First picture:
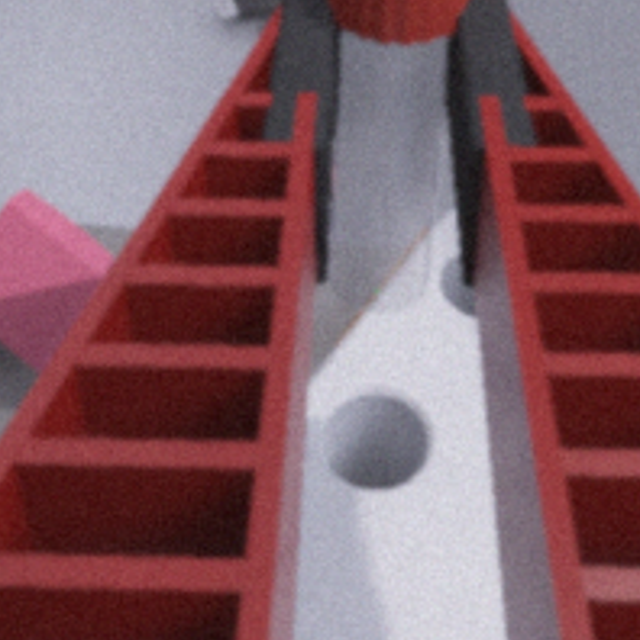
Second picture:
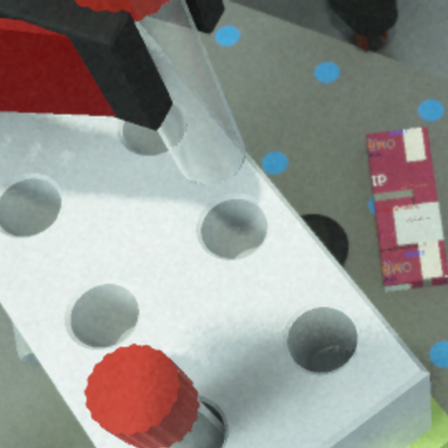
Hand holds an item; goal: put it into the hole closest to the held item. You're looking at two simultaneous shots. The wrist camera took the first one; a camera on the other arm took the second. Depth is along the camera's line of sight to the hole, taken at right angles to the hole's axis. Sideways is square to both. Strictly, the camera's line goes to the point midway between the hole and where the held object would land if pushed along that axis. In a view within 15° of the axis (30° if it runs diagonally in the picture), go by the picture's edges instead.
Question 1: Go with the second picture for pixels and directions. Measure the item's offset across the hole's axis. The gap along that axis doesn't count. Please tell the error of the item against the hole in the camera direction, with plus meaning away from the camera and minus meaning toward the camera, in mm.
-2.5 mm
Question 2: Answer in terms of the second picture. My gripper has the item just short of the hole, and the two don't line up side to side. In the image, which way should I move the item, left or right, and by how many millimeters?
Left, 2.4 mm
